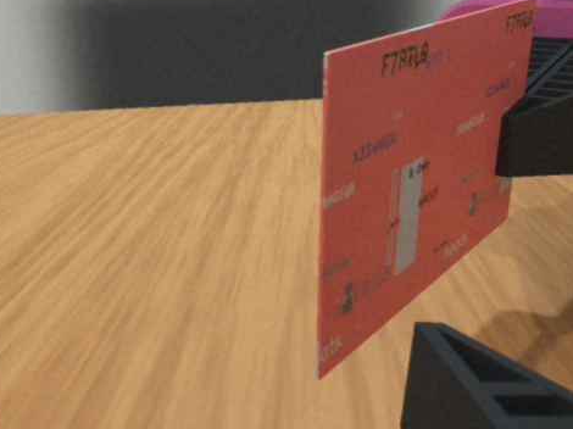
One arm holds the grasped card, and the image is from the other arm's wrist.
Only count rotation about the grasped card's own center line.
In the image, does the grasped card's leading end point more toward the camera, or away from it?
Toward
